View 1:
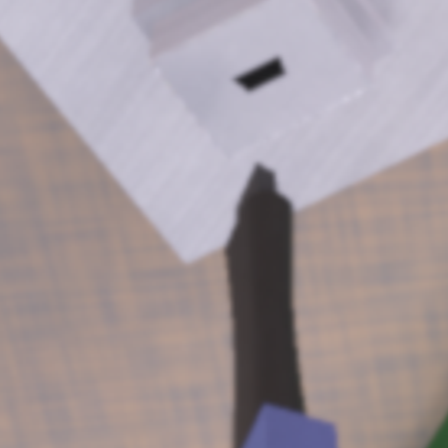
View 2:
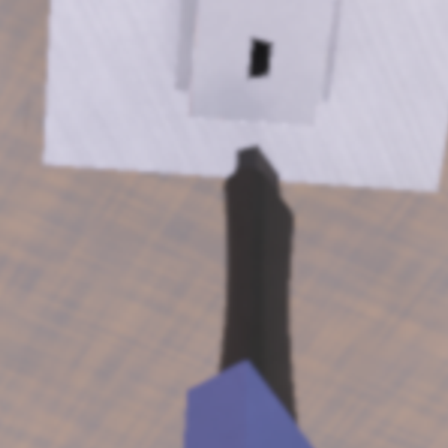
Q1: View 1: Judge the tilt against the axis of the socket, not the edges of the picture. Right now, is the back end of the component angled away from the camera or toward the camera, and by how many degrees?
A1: Toward the camera, 3.4 degrees

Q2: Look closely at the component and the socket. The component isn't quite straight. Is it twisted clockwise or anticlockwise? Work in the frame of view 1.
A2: anticlockwise

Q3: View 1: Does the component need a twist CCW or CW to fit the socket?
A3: It needs a 36.8° twist CW.

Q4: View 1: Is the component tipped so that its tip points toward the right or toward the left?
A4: Its tip points toward the left.

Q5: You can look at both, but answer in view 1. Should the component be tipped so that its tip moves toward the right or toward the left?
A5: Its tip should move toward the right.

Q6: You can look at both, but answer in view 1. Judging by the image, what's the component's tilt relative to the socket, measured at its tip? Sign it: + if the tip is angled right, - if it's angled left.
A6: -3.4°
